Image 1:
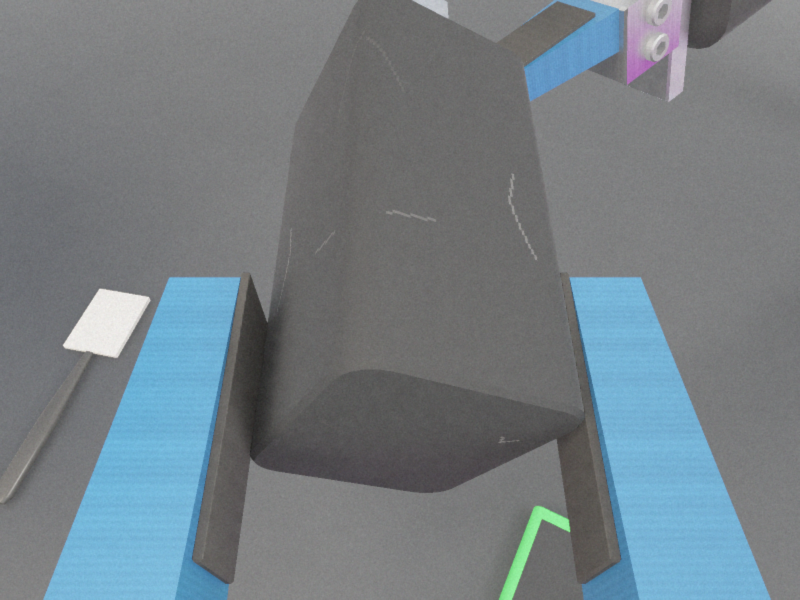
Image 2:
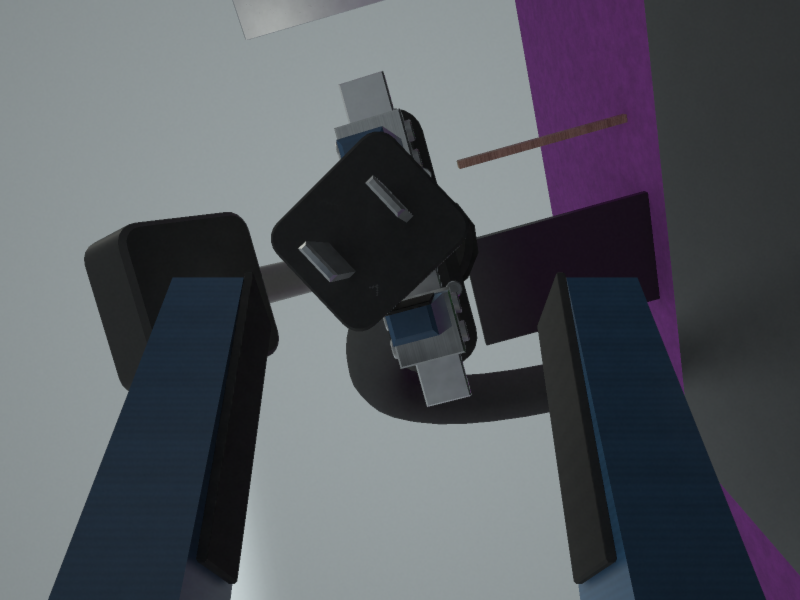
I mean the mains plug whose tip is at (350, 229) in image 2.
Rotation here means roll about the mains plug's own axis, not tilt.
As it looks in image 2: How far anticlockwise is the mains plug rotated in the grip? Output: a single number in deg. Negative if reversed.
28.0
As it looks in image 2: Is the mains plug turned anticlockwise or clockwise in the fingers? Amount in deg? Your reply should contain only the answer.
Anticlockwise, 28.0 degrees
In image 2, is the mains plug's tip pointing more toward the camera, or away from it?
Toward
